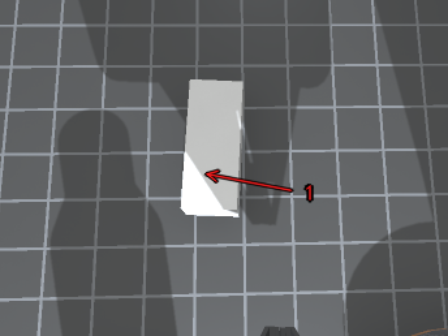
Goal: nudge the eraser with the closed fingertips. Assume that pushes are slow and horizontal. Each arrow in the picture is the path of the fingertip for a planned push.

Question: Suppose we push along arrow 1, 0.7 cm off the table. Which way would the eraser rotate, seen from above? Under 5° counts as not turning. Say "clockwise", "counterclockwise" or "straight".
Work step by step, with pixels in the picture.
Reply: The push goes from [291, 190] to [207, 174].
In the picture, it goes mostly left.
The center of mass is at [214, 148].
The push's line passes below the center of mass.
Pushing left, below the center of mass, turns it clockwise.
Answer: clockwise
